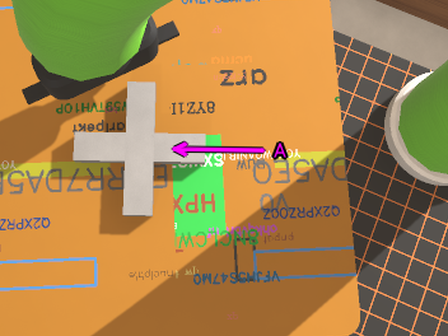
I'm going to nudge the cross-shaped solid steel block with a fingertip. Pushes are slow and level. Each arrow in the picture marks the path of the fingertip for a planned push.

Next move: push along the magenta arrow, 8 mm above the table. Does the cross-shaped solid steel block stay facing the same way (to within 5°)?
Yes
